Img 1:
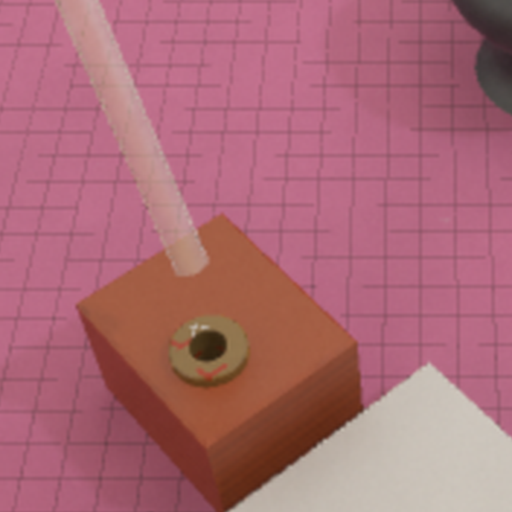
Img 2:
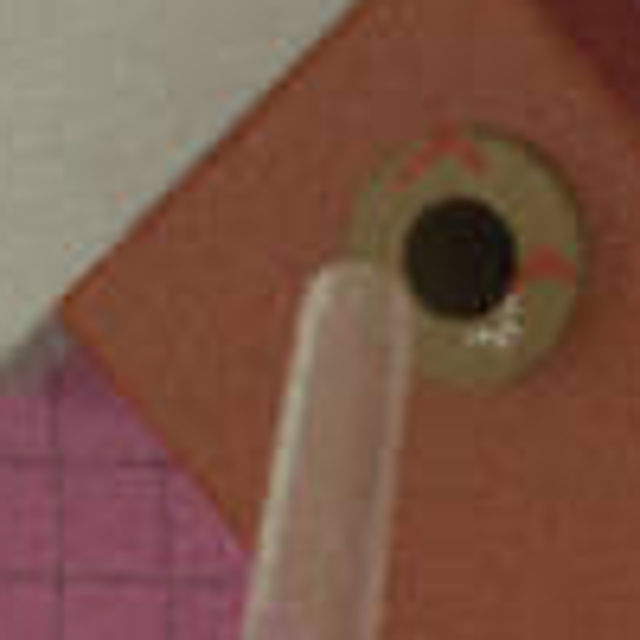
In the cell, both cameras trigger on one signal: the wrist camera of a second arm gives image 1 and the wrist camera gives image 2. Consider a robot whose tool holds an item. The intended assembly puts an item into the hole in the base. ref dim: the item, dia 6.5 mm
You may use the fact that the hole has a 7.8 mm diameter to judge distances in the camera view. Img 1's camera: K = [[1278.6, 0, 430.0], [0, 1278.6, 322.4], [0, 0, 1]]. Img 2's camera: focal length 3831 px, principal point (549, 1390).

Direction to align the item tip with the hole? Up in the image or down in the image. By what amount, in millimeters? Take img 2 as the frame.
2.5 mm up

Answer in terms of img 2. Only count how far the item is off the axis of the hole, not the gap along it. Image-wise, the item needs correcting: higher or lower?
Higher

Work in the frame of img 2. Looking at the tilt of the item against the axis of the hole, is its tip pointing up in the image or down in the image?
Up

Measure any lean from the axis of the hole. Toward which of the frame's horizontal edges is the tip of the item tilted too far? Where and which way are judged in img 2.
Toward the top edge

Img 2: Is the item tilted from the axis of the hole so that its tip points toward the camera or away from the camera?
Away
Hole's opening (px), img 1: (208, 345)
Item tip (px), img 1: (191, 265)
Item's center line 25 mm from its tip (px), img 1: (142, 152)
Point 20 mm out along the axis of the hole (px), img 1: (192, 284)
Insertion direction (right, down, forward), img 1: [0.00, 0.59, 0.81]
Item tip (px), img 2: (357, 315)
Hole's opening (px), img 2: (459, 259)
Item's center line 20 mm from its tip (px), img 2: (339, 439)
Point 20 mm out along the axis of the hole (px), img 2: (367, 269)
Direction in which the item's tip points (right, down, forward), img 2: [0.01, -0.57, 0.82]
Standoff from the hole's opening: 22.4 mm
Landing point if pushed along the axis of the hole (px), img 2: (461, 300)
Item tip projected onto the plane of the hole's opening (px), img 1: (208, 335)
